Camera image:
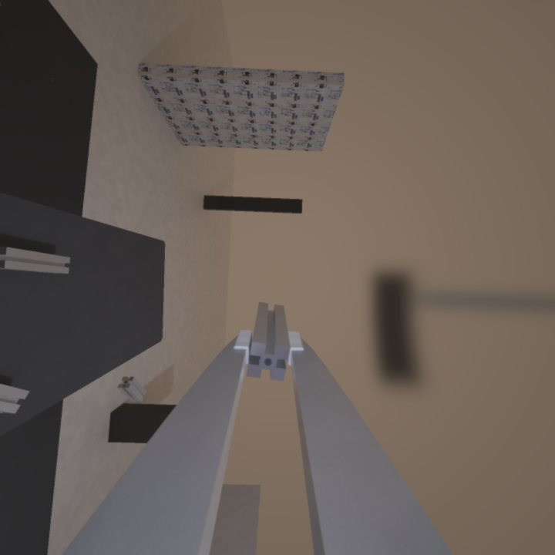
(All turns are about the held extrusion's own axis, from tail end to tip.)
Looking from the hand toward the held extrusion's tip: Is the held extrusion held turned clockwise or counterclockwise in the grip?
clockwise

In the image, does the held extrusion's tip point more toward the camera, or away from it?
away

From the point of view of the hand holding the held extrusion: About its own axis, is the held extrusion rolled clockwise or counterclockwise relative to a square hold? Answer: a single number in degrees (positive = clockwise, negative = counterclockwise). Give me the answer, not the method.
8

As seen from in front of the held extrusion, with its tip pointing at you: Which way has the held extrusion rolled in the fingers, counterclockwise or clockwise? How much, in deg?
counterclockwise, 8 degrees
